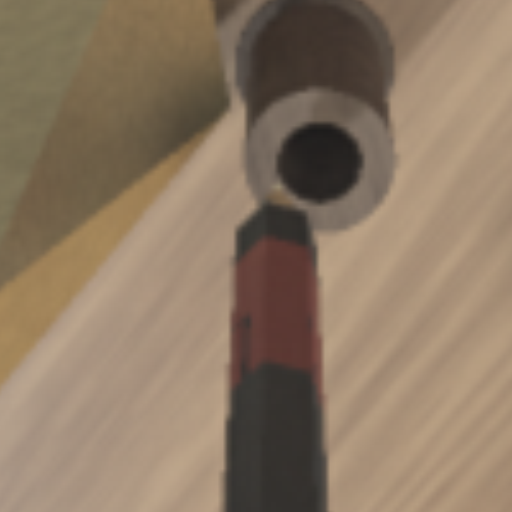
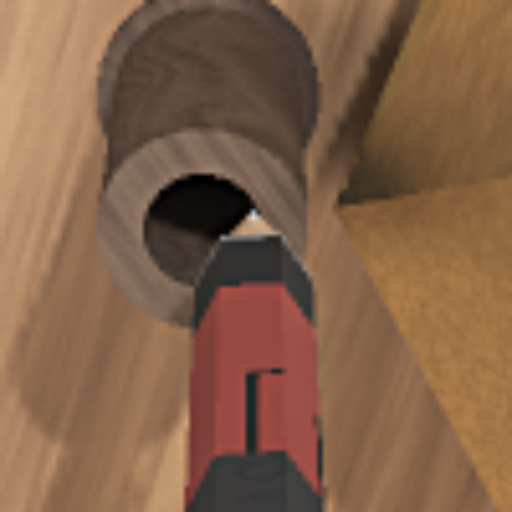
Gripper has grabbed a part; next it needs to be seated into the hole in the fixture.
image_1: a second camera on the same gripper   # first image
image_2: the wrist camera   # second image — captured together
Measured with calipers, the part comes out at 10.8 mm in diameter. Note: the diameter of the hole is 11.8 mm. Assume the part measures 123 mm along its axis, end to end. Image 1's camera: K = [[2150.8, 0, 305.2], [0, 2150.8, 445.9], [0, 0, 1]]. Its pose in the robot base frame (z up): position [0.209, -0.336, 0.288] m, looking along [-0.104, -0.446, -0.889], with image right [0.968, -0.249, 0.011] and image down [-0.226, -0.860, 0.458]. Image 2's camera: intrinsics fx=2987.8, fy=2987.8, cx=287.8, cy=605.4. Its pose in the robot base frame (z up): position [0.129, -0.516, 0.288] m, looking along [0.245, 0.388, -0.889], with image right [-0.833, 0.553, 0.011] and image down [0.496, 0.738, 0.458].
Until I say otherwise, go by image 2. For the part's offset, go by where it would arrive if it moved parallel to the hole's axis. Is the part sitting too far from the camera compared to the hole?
No
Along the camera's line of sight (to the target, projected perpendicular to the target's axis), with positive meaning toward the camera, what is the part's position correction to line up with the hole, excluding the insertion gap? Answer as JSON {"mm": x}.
{"mm": -3.6}
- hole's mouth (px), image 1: (319, 163)
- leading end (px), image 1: (276, 190)
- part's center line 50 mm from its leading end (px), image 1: (276, 346)
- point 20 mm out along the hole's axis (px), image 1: (322, 216)
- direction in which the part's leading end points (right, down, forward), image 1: [-0.01, -0.46, 0.89]
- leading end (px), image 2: (253, 218)
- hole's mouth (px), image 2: (202, 231)
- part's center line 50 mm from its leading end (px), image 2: (254, 430)
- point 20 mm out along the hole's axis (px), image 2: (199, 306)
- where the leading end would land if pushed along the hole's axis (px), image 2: (253, 196)
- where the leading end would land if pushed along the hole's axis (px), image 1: (276, 175)
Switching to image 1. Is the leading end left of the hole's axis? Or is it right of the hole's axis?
left
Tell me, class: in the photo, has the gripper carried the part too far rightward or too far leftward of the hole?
It has carried it too far leftward.
